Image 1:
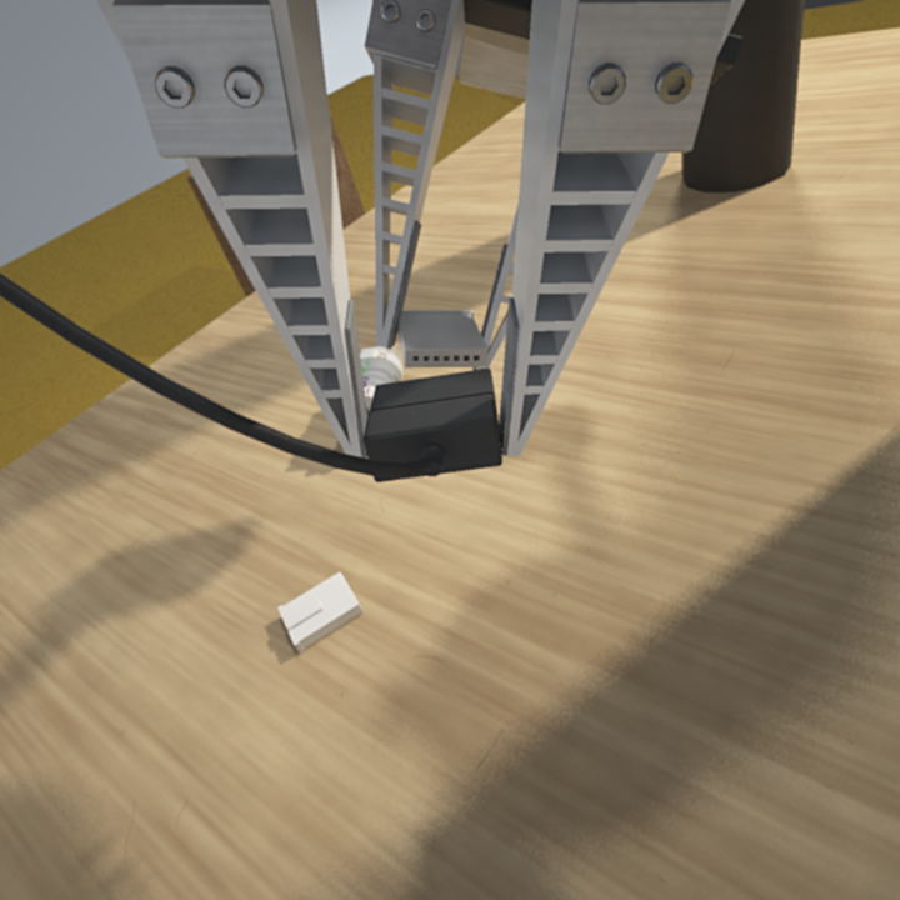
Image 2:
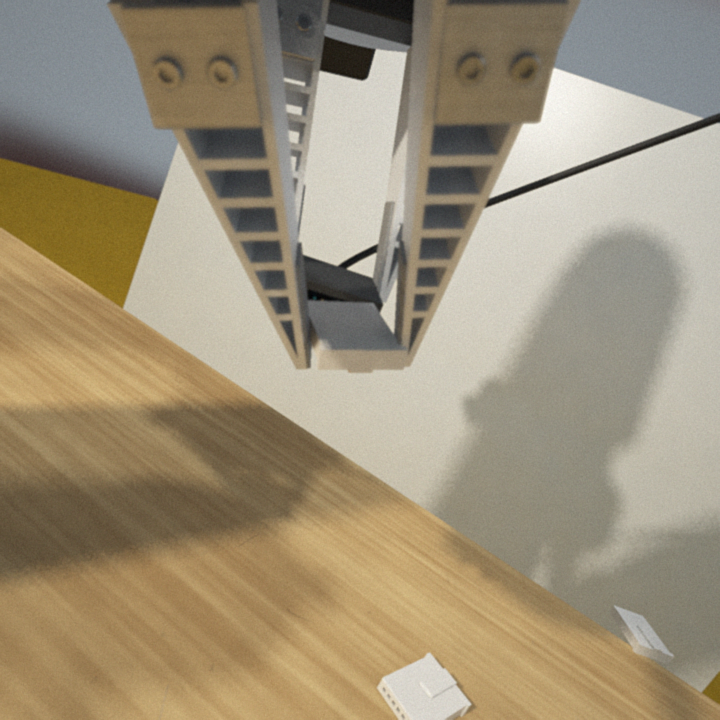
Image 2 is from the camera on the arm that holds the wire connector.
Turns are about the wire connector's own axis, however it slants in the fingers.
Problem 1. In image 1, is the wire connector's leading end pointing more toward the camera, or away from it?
toward
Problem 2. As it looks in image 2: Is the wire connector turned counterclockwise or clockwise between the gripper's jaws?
clockwise
